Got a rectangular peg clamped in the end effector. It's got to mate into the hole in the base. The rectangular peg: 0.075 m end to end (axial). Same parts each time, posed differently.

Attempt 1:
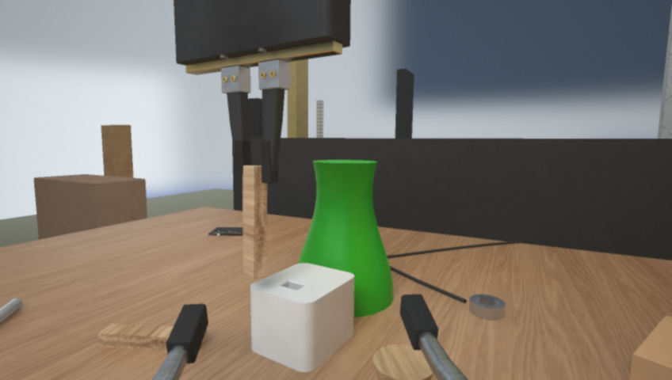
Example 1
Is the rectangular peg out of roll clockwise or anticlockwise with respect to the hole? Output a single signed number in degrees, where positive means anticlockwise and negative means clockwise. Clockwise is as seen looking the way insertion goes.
-16
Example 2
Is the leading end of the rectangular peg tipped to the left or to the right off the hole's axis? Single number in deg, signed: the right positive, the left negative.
-1
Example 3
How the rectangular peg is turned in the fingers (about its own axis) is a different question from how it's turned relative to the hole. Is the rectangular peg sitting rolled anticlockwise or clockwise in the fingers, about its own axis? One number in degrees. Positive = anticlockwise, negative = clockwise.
-16
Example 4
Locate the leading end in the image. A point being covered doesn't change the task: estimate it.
(254,275)

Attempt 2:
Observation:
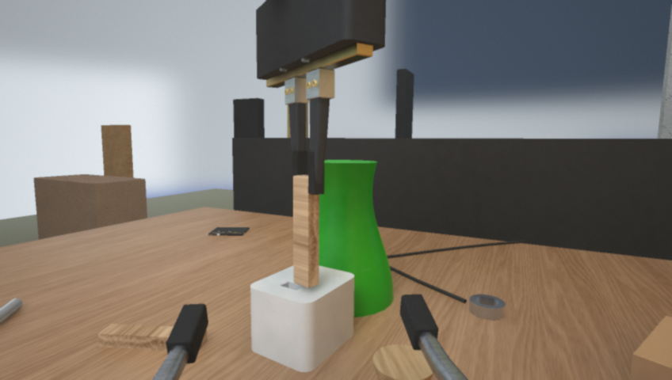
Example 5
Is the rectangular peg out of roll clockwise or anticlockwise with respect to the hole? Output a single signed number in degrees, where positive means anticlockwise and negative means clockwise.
-10
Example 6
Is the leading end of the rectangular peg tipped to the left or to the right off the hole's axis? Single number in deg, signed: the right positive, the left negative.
0
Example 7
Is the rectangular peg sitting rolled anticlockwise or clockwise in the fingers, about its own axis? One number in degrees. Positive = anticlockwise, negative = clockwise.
+17
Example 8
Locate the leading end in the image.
(306,283)
